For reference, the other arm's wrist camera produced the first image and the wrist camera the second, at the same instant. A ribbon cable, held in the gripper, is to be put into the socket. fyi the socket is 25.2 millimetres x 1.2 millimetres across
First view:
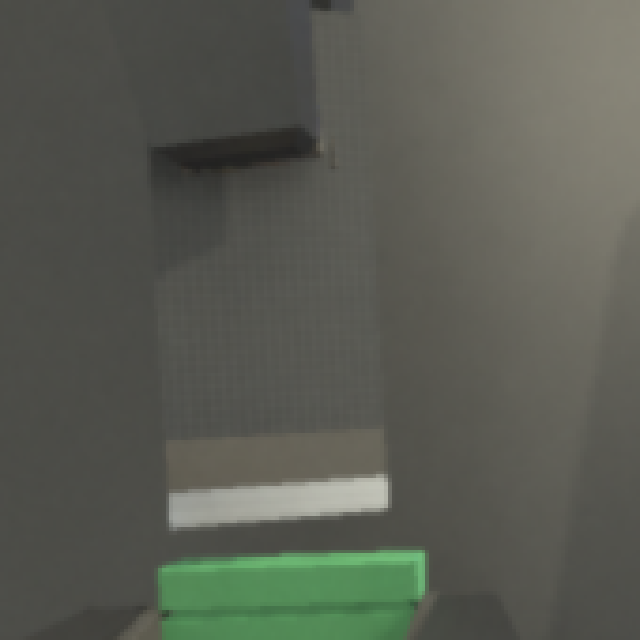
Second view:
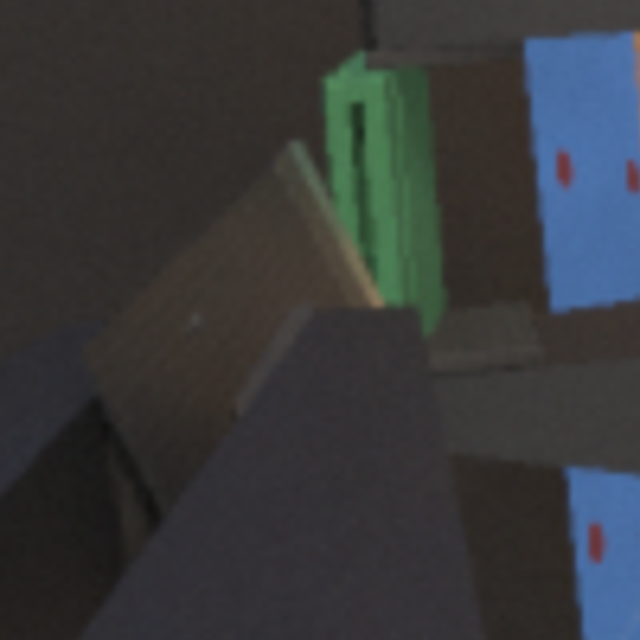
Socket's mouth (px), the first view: (294, 558)
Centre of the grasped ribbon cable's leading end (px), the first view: (283, 517)
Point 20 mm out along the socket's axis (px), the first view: (287, 391)
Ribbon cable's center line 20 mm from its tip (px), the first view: (274, 349)
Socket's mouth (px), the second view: (364, 231)
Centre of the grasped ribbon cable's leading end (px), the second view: (355, 256)
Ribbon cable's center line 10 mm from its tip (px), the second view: (335, 287)
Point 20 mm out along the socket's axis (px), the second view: (315, 292)
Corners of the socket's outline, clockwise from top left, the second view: (347, 104), (360, 103), (381, 355), (368, 356)
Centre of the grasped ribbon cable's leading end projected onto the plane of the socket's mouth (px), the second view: (366, 242)
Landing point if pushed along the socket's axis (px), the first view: (285, 559)

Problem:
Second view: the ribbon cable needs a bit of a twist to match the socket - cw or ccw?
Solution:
cw

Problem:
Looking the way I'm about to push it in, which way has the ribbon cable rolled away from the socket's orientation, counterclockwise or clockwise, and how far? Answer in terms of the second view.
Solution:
Counterclockwise, 22°.

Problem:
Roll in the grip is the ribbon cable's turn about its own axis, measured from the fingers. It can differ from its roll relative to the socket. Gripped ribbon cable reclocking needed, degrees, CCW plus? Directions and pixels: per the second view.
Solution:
-22°

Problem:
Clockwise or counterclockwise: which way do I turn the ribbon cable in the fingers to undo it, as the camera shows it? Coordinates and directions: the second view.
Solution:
clockwise

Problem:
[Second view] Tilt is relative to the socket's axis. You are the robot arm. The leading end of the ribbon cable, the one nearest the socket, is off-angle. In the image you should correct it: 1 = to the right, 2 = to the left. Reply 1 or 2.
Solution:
1

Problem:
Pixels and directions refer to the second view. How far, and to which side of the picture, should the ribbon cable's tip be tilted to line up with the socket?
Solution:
2° to the right

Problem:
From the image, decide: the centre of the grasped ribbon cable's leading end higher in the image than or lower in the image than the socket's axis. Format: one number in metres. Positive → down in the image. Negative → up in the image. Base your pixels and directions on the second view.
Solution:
0.0011

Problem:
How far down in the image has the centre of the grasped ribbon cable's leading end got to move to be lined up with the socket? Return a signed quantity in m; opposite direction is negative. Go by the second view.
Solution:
-0.0011
